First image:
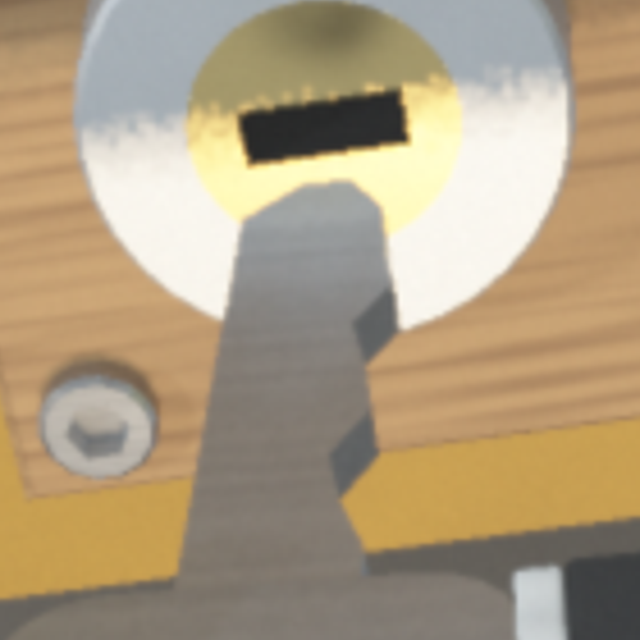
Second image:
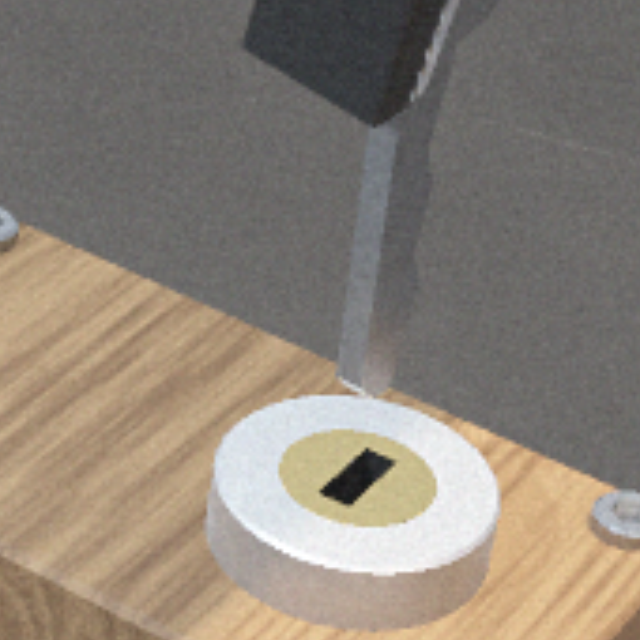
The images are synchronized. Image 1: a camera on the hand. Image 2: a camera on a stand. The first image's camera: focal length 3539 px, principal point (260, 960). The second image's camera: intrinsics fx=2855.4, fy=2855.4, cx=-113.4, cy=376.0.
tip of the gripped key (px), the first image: (331, 203)
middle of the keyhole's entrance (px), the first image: (323, 128)
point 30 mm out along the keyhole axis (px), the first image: (309, 457)
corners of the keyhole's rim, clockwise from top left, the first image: (234, 111), (402, 86), (412, 144), (246, 168)
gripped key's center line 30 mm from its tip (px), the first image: (279, 564)
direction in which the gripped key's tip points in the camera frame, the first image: [0.09, -0.66, 0.75]
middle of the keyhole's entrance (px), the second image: (357, 477)
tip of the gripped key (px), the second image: (369, 387)
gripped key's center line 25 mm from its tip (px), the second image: (404, 144)
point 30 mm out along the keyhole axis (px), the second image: (408, 186)
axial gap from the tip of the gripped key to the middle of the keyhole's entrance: 9 mm
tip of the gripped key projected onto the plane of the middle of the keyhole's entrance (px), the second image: (354, 471)
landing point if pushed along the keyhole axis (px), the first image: (334, 113)
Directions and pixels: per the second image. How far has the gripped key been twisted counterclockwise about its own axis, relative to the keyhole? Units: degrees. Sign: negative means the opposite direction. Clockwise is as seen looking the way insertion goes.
-2
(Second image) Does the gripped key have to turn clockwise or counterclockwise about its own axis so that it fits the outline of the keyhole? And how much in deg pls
counterclockwise, 2°
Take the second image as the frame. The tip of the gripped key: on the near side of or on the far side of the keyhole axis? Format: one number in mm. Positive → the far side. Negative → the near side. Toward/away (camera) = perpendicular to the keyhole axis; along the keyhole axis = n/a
1
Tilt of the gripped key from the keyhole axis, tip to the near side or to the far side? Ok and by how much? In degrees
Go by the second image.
far side, 3°
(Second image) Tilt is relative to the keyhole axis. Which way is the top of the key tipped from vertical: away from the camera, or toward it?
toward
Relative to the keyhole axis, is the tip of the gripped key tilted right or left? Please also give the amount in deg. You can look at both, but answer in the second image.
right, 1°
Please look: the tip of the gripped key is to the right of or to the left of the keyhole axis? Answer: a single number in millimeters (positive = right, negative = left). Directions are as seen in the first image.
1
